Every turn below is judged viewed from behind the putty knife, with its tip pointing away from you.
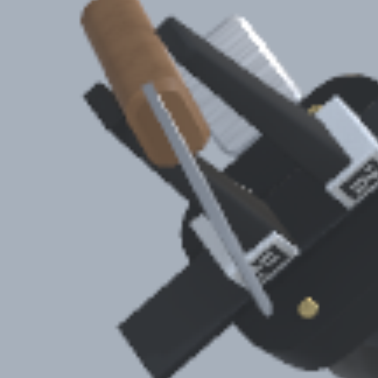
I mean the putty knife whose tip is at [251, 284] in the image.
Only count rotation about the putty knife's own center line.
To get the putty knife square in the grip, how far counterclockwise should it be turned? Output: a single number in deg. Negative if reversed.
-14
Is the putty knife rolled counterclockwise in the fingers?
yes
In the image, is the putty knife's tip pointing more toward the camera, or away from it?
toward
